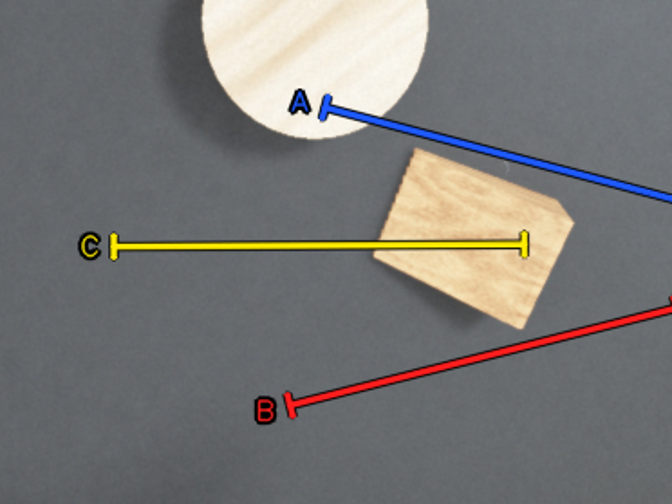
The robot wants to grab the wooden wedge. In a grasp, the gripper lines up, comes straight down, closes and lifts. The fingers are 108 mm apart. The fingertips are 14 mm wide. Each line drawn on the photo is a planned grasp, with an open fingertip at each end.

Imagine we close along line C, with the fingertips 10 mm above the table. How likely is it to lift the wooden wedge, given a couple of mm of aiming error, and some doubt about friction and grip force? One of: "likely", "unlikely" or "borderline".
unlikely
